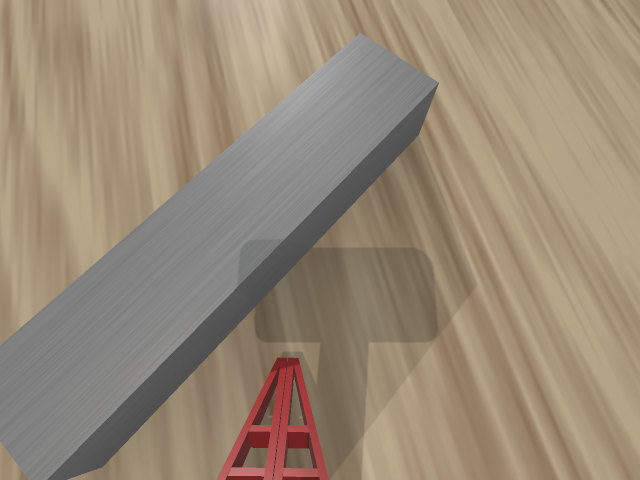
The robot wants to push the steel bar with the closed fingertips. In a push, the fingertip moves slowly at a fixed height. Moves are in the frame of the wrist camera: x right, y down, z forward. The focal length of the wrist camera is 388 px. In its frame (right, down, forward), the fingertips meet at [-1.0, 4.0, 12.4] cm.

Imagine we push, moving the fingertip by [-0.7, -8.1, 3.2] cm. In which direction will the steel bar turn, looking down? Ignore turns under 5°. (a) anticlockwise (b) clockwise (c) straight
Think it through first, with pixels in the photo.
The push goes from [288, 363] to [278, 136].
In the photo, it goes mostly up.
The center of mass is at [243, 228]. Projected to the push's height, it's at [245, 232].
The push's line passes right of the center of mass.
Pushing up, right of the center of mass, turns it counterclockwise.
Answer: a

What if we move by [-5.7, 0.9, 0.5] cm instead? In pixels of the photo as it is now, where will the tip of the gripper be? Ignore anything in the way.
[117, 384]

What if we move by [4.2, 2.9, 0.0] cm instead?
[418, 455]

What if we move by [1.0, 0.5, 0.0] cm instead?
[318, 378]

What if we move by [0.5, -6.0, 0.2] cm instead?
[303, 177]
